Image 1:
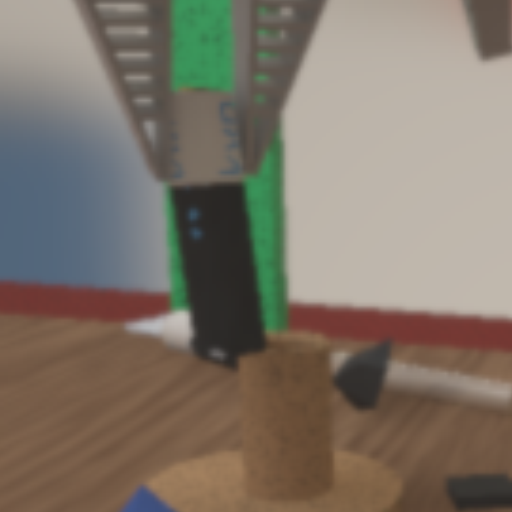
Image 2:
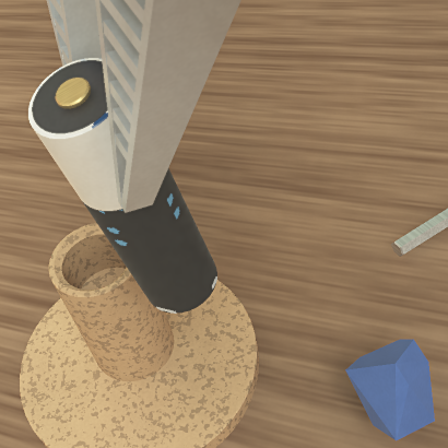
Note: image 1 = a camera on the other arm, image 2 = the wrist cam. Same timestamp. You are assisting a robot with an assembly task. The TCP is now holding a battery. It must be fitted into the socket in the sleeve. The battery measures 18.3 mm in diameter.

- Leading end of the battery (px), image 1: (232, 352)
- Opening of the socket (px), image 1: (285, 340)
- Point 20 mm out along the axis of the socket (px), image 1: (283, 270)
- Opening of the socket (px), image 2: (93, 257)
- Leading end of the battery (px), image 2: (181, 280)
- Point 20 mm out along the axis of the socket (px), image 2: (70, 206)
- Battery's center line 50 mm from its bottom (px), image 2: (106, 150)
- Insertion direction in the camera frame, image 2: [0.27, 0.57, 0.77]
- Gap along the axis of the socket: 2.6 mm
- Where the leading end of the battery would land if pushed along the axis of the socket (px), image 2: (183, 286)
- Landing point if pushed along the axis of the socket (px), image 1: (232, 362)

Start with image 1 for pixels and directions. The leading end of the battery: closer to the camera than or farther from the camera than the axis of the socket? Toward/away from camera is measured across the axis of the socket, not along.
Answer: Closer

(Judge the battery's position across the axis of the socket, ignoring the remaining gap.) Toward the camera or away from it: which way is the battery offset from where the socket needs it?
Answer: Toward

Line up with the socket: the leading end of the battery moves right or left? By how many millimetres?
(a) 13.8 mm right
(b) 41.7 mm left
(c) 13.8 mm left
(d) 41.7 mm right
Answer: a

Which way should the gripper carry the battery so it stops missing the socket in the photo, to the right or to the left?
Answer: It should carry it to the right.

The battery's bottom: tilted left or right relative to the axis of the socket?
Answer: Right

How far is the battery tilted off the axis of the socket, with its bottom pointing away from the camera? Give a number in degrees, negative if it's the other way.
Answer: -6

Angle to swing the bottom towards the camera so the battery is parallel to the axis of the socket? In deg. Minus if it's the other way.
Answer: -6
